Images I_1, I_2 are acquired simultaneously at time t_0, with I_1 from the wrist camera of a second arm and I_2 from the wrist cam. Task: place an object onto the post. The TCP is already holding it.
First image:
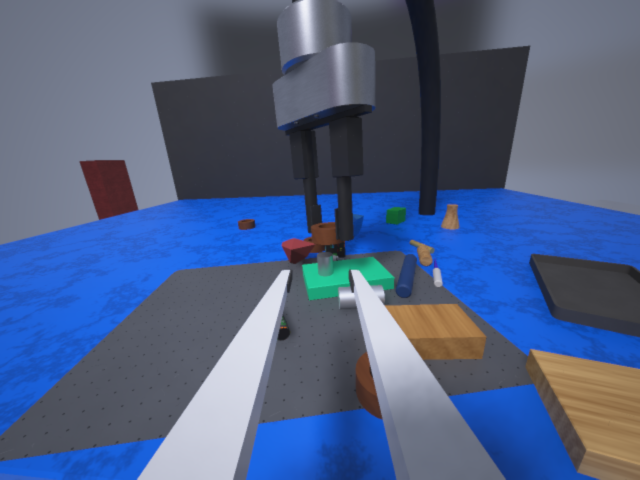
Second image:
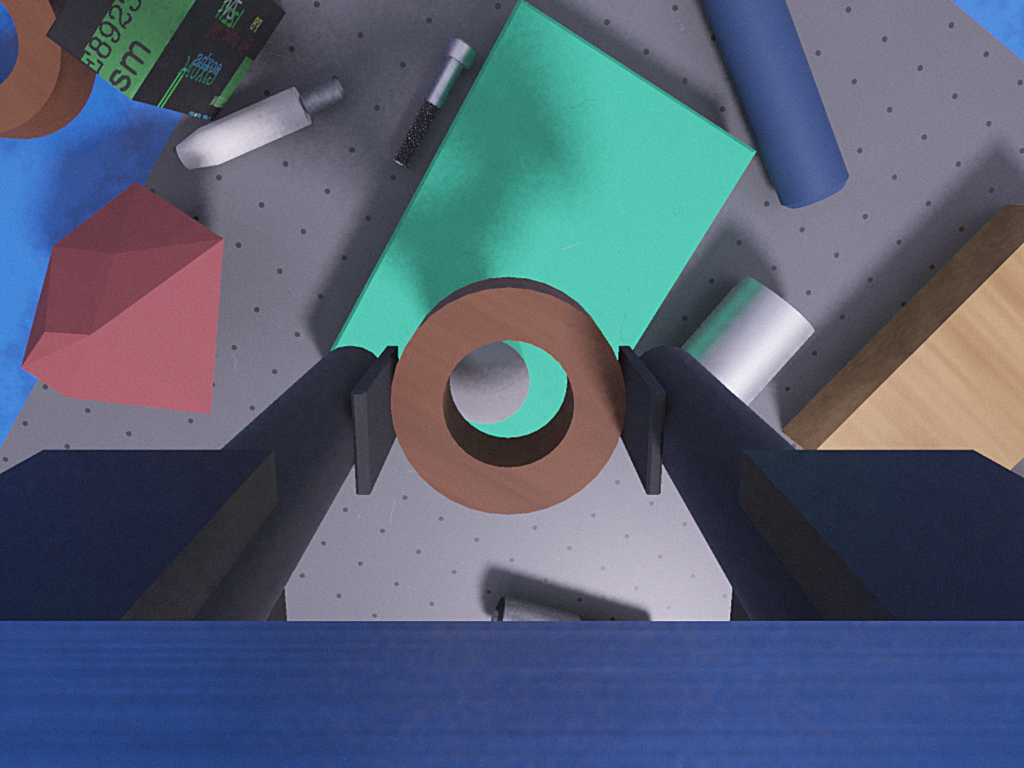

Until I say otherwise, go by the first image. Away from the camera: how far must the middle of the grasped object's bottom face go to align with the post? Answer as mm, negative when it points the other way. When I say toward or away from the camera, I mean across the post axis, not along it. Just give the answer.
0.0
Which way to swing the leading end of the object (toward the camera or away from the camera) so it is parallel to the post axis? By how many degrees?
away, 2.3 degrees
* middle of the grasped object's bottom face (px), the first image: (329, 240)
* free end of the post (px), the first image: (324, 254)
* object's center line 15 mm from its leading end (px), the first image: (328, 228)
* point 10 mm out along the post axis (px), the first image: (324, 247)
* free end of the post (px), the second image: (485, 381)
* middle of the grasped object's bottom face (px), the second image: (508, 381)
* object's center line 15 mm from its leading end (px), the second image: (508, 401)
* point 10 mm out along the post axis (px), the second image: (487, 393)
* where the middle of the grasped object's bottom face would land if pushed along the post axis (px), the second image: (504, 361)
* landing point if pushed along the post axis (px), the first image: (329, 254)
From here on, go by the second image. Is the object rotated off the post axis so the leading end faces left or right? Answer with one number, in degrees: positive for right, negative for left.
2.9
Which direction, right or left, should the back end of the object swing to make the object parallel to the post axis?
right
